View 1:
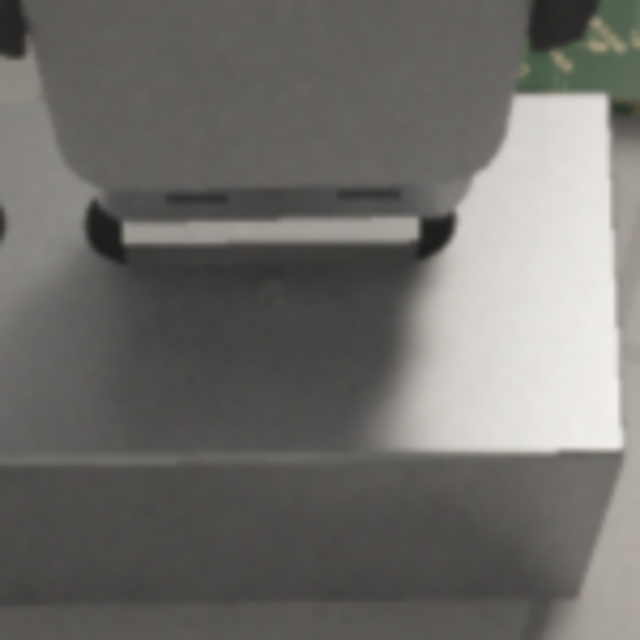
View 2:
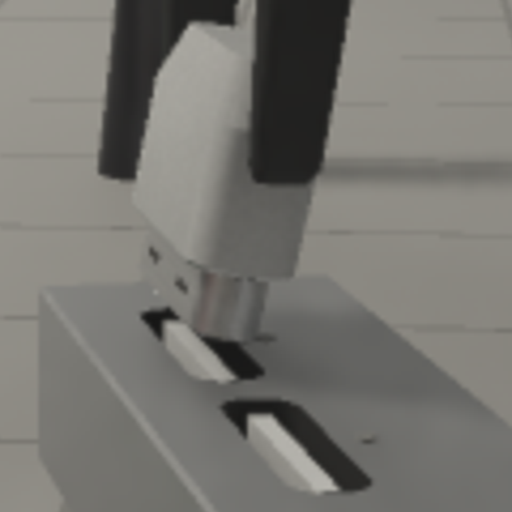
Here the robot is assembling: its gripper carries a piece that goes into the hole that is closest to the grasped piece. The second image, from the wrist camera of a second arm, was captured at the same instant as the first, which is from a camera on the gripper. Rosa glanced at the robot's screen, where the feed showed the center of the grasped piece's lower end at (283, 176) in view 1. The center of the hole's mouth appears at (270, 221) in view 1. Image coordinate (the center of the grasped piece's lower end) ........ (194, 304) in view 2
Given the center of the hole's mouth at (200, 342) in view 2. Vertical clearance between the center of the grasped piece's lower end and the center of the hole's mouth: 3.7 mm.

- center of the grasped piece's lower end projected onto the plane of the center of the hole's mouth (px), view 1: (283, 217)
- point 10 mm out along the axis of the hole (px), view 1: (268, 104)
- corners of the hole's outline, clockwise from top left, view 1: (86, 182), (454, 178), (456, 260), (86, 265)
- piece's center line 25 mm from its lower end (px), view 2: (248, 55)
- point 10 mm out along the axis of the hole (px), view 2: (201, 243)
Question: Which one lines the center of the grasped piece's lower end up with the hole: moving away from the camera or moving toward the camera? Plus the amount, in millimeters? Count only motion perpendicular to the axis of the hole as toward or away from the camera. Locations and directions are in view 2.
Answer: toward, 0.9 mm
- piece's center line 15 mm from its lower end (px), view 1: (278, 19)
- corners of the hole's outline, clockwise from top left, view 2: (133, 309), (203, 307), (273, 378), (196, 382)
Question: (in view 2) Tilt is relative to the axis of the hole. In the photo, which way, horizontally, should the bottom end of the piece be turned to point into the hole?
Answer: Right
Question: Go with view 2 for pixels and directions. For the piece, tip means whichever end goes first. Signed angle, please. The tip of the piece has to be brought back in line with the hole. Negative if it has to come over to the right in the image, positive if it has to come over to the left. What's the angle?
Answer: -11°
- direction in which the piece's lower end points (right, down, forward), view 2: [-0.17, 0.95, 0.27]
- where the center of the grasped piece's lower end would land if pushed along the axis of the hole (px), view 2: (194, 340)
